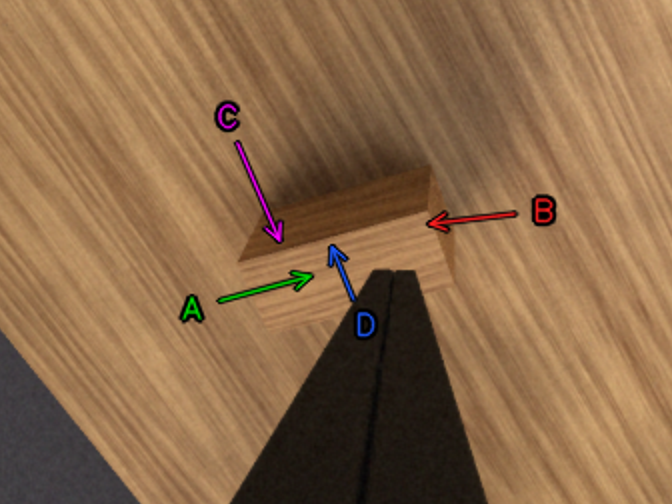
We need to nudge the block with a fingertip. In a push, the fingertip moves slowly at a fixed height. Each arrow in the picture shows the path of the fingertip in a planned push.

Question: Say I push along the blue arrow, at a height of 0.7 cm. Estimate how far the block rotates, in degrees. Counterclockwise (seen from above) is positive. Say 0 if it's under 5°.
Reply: -23
